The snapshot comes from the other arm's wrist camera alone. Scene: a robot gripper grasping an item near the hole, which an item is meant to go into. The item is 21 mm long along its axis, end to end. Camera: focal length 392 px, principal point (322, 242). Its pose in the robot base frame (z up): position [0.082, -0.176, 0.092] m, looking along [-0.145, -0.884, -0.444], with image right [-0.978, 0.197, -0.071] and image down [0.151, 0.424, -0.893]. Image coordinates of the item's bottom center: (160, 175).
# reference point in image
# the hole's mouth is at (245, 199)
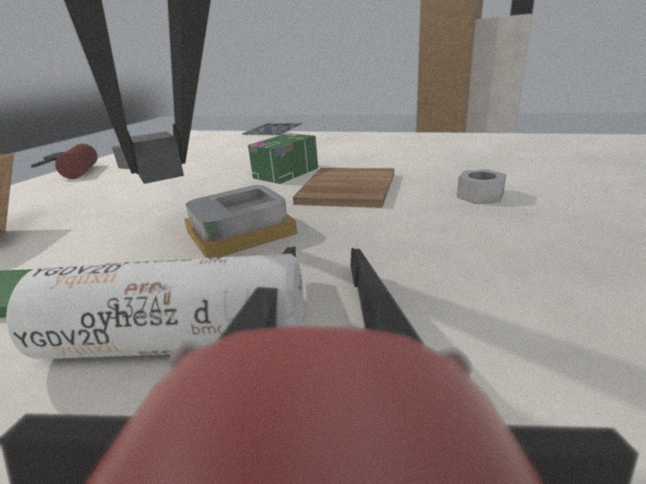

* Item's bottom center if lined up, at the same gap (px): (240, 170)
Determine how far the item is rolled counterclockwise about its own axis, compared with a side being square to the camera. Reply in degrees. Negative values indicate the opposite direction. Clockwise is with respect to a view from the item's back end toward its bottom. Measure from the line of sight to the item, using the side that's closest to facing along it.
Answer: 6
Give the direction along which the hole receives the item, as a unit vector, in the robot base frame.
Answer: [0.00, 0.00, -1.00]
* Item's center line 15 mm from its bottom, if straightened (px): (153, 148)
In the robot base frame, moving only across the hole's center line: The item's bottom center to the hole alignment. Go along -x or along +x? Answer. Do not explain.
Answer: -x
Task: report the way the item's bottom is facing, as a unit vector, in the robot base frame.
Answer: [0.00, 0.00, -1.00]
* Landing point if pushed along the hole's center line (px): (168, 203)
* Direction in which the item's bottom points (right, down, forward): [0.07, 0.89, 0.44]
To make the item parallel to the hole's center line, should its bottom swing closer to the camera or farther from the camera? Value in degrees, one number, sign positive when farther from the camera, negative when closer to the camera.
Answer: 0
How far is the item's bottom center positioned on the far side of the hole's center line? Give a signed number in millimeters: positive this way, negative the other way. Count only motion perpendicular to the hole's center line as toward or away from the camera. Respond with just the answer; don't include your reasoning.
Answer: 15.2
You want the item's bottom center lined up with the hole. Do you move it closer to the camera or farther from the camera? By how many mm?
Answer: 15.2 mm closer
